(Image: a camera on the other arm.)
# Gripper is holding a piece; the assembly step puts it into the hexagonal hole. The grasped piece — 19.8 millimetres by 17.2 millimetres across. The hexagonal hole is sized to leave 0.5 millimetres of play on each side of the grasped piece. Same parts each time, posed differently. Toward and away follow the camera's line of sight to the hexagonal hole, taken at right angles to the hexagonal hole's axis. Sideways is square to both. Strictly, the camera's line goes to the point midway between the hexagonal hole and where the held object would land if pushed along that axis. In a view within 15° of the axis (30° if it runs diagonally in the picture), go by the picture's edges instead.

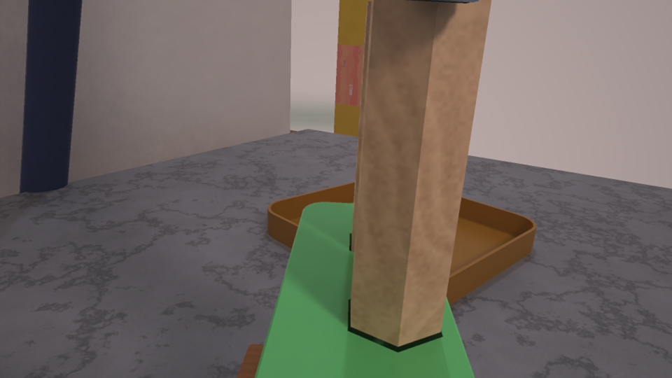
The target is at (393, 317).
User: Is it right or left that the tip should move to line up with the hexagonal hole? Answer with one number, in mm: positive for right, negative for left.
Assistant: 0.0

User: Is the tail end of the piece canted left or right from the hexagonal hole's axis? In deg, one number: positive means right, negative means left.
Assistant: 0.0

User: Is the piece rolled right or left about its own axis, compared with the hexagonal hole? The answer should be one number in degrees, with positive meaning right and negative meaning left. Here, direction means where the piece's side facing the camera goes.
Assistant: 0.0

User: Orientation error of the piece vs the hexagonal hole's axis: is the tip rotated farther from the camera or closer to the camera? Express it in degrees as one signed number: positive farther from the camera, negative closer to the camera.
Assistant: 0.0

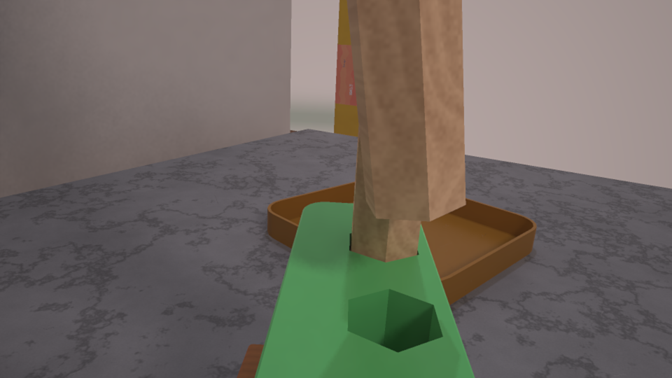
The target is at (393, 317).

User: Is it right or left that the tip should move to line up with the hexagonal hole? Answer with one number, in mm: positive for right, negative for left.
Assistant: -1.5

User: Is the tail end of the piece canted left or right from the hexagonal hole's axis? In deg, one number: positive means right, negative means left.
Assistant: -9.2

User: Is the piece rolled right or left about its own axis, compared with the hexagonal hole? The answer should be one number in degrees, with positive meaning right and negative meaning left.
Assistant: 9.1

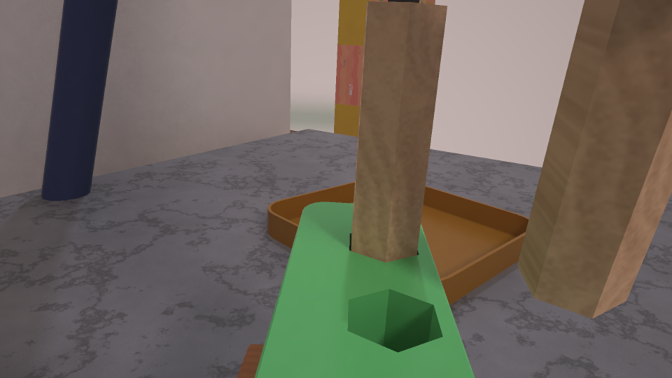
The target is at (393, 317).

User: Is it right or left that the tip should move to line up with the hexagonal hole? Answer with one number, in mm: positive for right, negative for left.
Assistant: -31.4

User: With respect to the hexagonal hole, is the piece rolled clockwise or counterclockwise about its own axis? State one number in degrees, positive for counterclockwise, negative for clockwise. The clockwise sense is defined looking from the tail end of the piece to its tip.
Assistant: 0.0

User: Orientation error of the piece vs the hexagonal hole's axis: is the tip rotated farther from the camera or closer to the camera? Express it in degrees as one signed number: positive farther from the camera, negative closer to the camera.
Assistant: 8.8

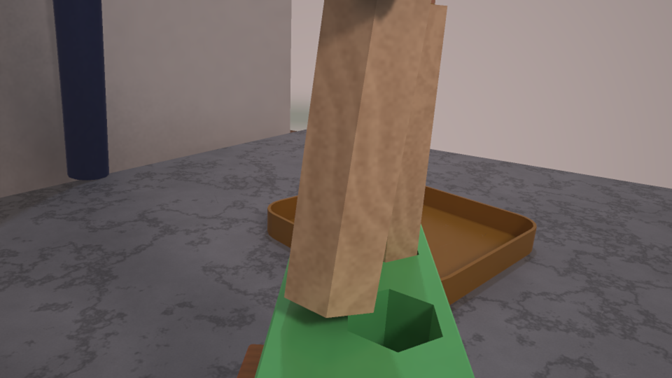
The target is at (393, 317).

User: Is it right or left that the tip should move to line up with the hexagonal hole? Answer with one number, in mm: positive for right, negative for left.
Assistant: 12.8

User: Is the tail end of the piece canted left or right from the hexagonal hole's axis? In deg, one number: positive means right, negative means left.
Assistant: 5.1

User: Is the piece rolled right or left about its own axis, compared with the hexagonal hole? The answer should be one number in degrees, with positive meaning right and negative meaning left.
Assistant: -2.8

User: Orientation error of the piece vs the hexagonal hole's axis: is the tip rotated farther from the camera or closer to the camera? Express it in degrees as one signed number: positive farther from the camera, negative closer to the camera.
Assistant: -7.2

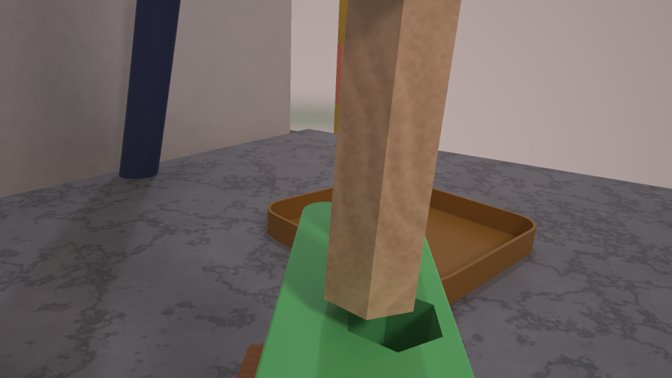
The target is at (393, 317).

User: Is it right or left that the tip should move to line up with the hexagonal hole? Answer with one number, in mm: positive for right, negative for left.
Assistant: 5.1

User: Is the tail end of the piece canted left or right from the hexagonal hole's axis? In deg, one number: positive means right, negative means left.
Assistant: 1.5

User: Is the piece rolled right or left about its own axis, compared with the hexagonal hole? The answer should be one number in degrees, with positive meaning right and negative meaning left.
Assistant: -5.6

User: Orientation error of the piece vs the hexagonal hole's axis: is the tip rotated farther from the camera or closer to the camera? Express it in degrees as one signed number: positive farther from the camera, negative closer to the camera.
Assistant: -1.8

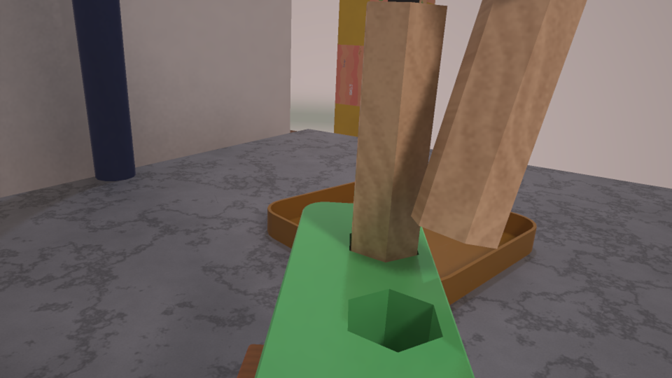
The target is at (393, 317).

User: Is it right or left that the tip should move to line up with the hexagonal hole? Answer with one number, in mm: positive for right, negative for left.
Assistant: -9.7

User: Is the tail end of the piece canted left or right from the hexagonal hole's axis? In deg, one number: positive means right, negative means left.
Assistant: 10.8

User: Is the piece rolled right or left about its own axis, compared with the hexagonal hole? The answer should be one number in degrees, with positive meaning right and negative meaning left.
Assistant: 0.0

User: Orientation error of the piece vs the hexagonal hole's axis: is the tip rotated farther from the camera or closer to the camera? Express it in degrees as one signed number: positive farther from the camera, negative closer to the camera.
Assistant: -14.3

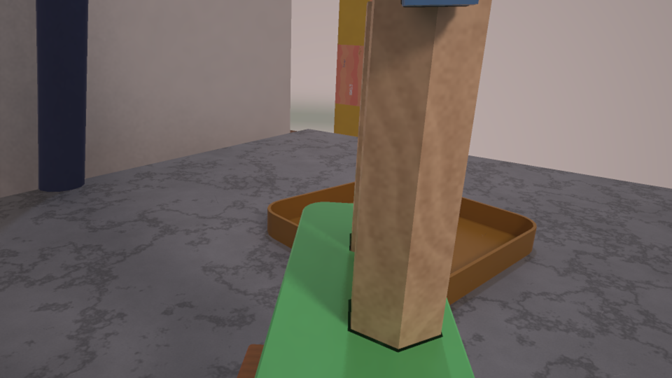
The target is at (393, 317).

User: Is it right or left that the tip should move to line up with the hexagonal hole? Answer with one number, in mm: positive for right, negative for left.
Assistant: -0.1

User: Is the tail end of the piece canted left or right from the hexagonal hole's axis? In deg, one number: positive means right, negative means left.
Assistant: 0.0

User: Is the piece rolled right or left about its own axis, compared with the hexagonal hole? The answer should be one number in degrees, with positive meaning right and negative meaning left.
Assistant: 0.0

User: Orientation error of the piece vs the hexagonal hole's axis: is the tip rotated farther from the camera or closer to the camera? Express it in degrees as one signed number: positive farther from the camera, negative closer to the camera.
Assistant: -0.2

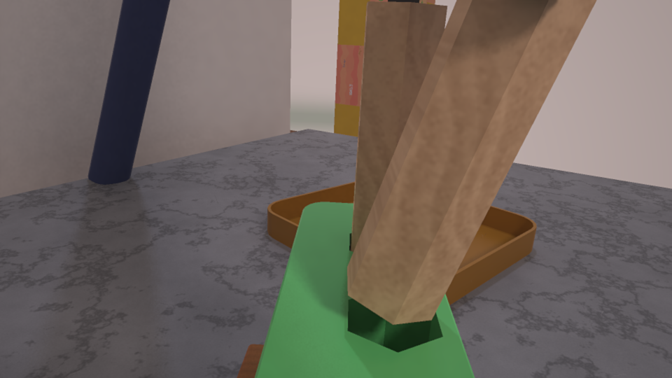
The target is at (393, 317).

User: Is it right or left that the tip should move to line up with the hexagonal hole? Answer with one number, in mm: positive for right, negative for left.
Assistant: 1.6

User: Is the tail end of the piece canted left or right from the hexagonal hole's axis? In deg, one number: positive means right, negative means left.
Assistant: 16.4

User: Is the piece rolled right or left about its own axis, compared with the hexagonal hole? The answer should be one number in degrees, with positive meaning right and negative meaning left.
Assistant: 1.9
